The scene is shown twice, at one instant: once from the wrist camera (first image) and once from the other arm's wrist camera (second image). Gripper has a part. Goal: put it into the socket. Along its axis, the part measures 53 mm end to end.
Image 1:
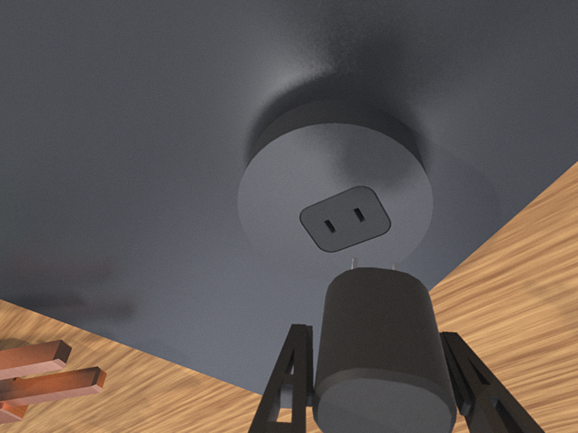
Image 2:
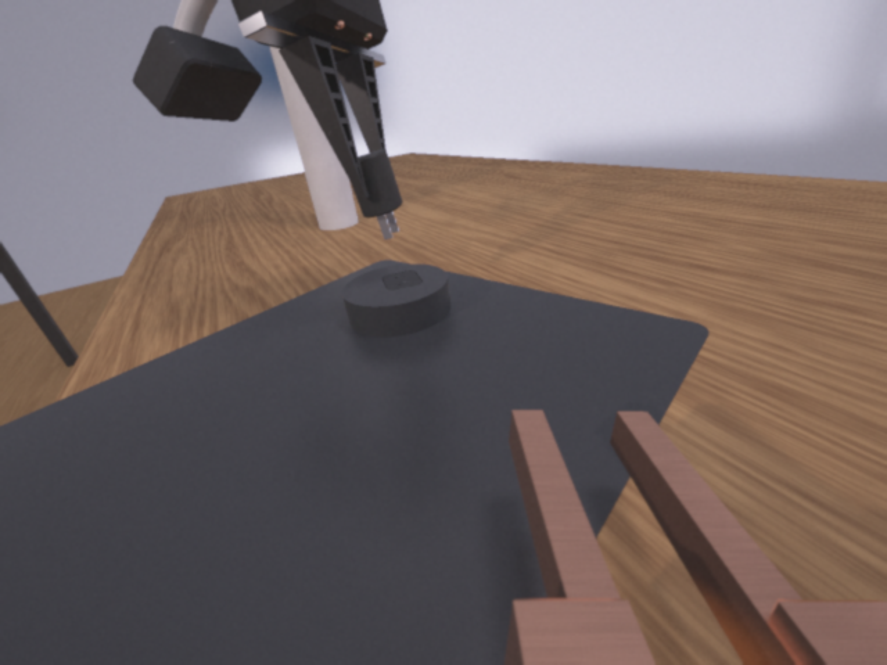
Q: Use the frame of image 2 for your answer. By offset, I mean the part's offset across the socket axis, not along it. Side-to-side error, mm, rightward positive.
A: -0.9 mm
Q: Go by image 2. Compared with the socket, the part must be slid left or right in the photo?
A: Right
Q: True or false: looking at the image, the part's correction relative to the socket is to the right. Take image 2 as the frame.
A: True
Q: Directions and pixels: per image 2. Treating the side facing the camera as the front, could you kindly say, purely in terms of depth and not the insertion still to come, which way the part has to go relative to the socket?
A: Toward the front
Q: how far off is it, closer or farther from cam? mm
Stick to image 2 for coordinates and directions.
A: farther, 10.1 mm
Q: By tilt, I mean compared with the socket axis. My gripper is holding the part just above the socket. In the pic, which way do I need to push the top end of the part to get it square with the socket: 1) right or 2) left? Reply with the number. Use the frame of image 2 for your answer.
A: 1
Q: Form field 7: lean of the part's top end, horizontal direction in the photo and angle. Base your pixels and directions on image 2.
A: Left, 8.6°
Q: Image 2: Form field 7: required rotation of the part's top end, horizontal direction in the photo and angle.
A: Right, 8.6°
